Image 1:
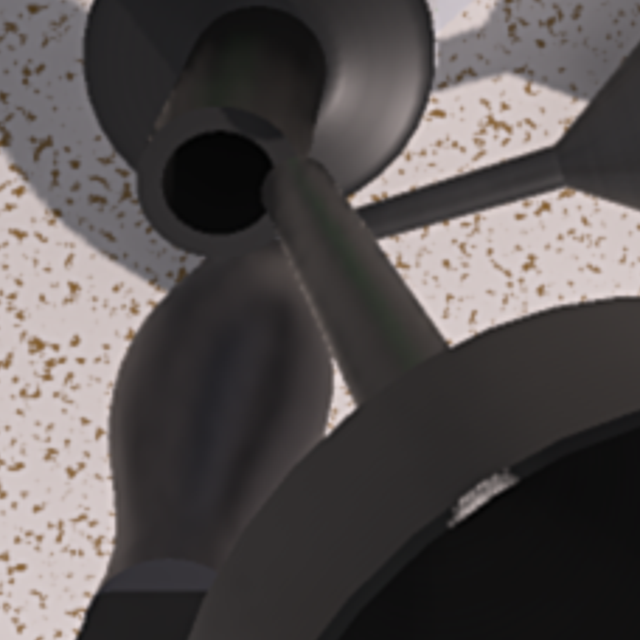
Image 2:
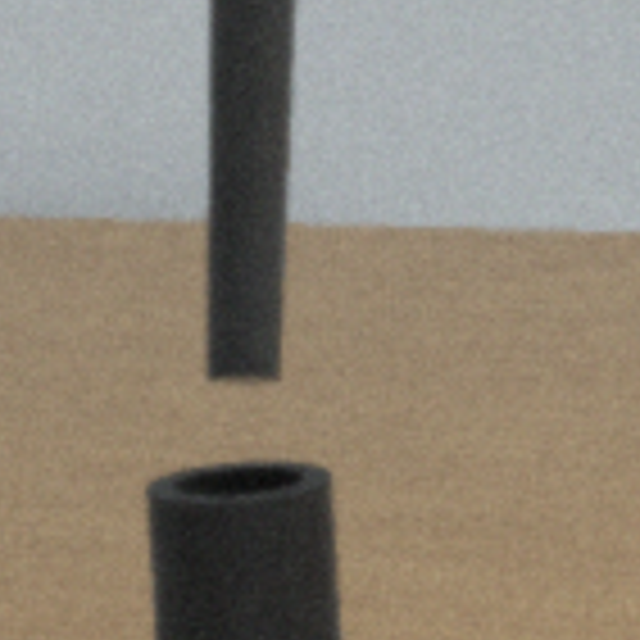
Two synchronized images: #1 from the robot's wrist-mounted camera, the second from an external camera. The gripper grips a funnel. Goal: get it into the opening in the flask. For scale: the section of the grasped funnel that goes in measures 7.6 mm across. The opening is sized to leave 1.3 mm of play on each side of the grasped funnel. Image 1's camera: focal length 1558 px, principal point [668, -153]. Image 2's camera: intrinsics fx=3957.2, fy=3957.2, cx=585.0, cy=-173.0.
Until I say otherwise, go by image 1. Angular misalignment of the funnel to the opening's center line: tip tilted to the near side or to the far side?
far side

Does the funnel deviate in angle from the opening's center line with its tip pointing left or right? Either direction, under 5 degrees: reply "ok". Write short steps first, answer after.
Tip at [296, 189]
50 mm back along its center line: [476, 504]
If it were straight, that would be at [215, 560]
The difference has a component of 239.8 px right
At about 17.3 px/mm, that's 239.8 / 17.3 = 13.9 mm
Its tail end leans asin(13.9 / 50) = 16° that way, so its tip points left
Answer: left

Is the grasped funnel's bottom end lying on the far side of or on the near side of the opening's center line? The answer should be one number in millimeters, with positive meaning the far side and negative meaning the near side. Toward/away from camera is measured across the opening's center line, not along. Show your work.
Image 1: tip at [296, 189], opening at [219, 183]
Image 2: tip at [243, 381], opening at [239, 481]
Let g be the gap along the axis, d the offset away from image 1's camera, and s the offset to the right in image 1
s ≈ 6.7 mm
In image 1 it looks -1.2 mm out along the axis: 0.42 g + 0.91 d - 0.05 s = -1.2
In image 2 it looks 8.0 mm out along the axis: 0.98 g - 0.13 d + 0.17 s = 8.0
Solving: g = 6.5 mm, d = -3.9 mm
Answer: -3.9

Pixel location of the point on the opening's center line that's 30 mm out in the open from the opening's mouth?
[161, 354]

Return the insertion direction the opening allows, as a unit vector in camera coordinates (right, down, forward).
[-0.14, -0.21, 0.97]

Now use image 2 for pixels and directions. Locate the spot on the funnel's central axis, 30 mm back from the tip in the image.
[252, 18]

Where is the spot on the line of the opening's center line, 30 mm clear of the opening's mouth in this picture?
[216, 106]

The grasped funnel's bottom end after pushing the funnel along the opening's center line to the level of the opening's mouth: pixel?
[248, 460]

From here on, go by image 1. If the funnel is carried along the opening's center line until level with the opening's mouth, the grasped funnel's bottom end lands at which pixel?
[303, 159]

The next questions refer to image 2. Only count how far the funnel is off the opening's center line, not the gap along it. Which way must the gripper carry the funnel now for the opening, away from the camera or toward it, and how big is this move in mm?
Toward the camera, 7.7 mm.
